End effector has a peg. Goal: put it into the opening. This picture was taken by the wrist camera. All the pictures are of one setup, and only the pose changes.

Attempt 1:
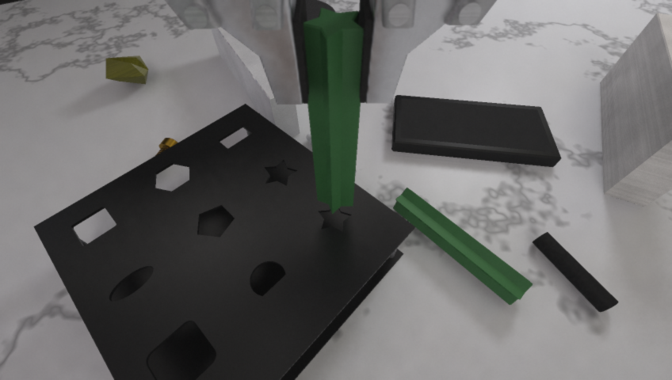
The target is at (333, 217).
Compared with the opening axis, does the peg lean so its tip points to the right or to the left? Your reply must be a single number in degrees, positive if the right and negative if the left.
0.0
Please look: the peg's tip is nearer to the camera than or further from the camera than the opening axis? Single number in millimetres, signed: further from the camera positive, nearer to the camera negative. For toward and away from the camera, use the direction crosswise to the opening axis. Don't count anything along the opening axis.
2.5
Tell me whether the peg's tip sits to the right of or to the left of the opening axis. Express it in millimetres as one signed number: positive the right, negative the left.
1.3
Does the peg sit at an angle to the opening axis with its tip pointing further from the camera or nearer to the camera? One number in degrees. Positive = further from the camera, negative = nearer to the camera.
0.0
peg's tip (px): (336, 198)
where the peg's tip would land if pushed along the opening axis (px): (336, 213)

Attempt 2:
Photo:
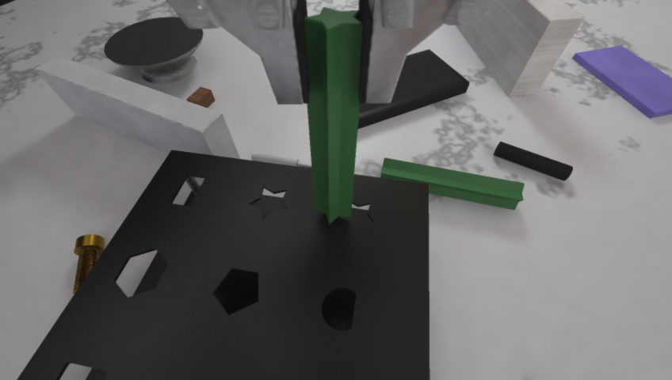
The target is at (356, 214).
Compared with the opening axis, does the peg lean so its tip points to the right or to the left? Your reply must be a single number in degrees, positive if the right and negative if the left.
-0.6
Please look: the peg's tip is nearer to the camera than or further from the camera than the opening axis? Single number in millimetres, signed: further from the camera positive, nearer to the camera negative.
0.6
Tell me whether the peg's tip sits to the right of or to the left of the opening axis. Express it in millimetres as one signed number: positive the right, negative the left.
-10.7
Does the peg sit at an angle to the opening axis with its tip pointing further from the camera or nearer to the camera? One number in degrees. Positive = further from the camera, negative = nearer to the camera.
-5.6
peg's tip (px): (334, 209)
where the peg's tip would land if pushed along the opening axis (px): (334, 212)

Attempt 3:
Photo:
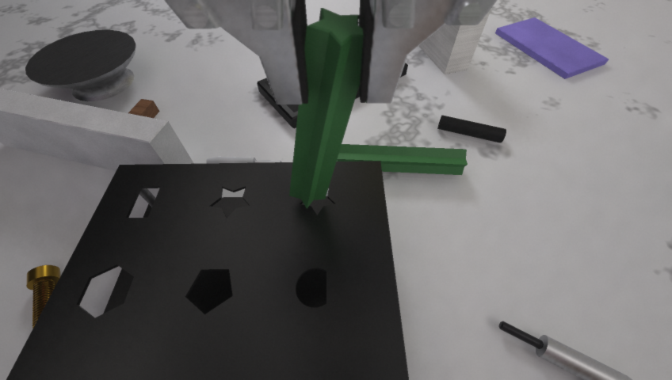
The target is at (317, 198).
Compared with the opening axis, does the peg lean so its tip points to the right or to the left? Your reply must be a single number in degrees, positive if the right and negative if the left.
-10.5
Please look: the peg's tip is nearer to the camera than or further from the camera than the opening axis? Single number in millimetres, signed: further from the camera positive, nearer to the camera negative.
1.4
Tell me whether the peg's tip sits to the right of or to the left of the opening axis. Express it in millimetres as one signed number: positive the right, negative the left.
-4.5
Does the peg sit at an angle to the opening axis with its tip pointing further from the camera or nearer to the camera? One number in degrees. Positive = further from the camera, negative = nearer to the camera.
3.9
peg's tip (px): (307, 192)
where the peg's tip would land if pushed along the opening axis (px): (308, 197)

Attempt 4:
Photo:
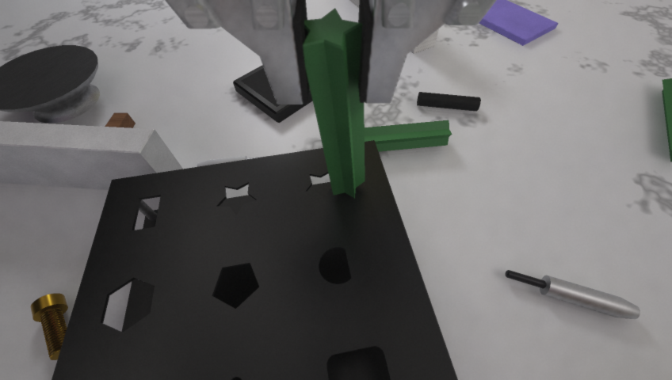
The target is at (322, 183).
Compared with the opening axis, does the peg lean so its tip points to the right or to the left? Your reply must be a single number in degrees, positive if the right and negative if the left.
4.2
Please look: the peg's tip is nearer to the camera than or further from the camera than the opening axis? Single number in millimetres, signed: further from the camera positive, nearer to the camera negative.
-2.5
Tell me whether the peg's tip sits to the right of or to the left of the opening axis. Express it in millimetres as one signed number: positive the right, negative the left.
12.2
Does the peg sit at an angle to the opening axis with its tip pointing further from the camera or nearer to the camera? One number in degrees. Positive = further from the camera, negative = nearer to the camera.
6.2
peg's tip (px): (346, 184)
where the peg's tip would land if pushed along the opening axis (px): (346, 186)

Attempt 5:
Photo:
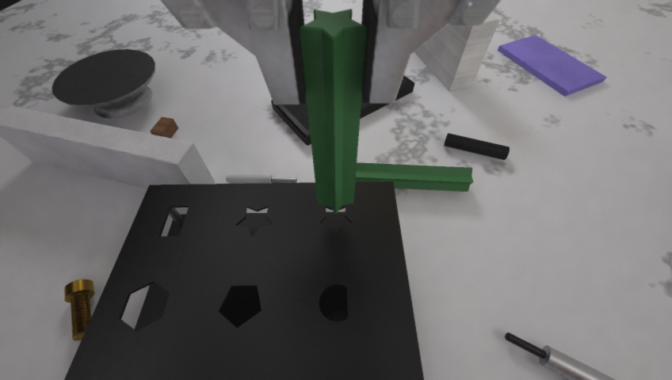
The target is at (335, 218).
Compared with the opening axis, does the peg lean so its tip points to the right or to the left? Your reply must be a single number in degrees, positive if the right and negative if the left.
0.0
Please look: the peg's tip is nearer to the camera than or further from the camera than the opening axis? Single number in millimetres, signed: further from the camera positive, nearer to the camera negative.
0.0
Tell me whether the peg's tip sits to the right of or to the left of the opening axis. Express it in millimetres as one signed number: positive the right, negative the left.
0.0
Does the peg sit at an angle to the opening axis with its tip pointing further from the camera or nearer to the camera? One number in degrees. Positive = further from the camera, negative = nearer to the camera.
0.0
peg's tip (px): (335, 198)
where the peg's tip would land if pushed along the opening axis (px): (335, 218)

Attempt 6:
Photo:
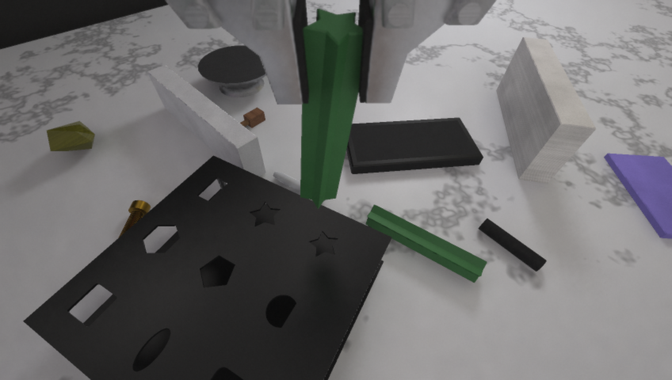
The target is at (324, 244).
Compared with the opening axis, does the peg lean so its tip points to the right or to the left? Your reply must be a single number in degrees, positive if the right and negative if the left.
-4.6
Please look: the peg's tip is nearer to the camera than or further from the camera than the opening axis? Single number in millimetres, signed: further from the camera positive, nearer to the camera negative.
4.4
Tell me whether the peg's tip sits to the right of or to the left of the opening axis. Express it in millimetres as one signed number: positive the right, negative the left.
-2.4
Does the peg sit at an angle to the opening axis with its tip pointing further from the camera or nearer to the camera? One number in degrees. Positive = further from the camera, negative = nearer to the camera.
6.3
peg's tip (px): (318, 193)
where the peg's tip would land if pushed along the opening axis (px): (319, 237)

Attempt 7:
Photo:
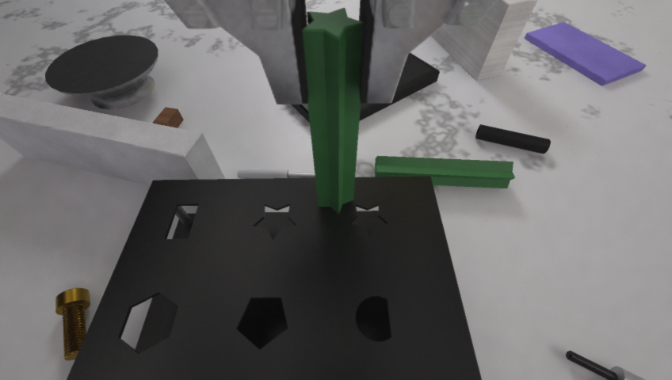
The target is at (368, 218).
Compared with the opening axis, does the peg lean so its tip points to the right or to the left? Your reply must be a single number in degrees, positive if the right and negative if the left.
0.0
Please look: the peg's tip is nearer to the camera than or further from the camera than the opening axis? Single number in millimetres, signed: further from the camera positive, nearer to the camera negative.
9.1
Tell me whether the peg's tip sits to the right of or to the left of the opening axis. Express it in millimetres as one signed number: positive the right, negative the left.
-16.1
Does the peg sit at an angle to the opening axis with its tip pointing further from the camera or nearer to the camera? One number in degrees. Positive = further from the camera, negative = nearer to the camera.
0.0
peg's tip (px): (334, 198)
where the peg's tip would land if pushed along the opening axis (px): (334, 199)

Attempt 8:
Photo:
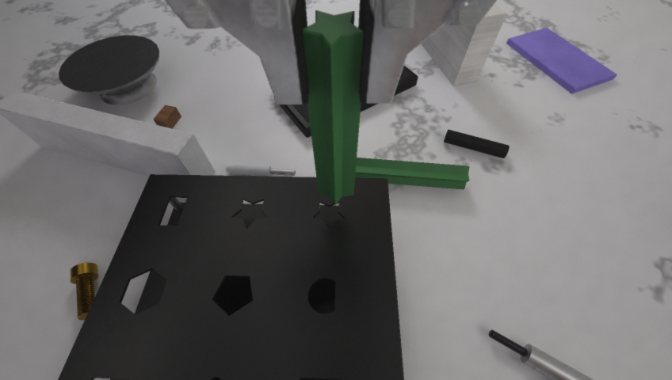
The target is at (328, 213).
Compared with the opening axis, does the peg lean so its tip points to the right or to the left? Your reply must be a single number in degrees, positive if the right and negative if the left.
0.3
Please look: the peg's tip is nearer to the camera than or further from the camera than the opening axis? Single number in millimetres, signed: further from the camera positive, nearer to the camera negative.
2.0
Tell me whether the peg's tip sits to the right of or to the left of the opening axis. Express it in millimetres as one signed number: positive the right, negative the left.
4.2
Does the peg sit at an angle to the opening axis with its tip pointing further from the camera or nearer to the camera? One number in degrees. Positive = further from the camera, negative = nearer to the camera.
2.2
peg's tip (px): (336, 189)
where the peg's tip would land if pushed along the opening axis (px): (336, 209)
